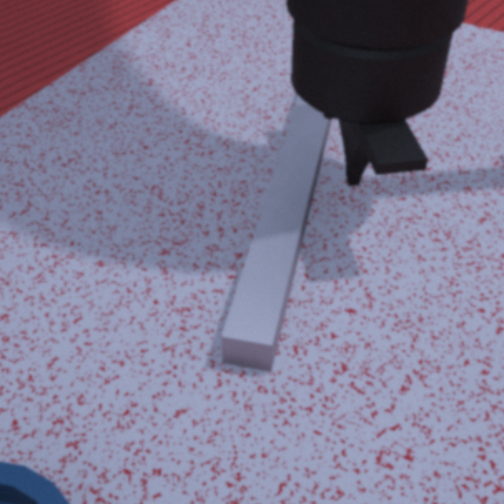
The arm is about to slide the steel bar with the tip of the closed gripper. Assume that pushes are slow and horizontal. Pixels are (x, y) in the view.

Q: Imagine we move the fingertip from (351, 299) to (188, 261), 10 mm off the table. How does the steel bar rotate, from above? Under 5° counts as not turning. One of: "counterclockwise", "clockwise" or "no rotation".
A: clockwise
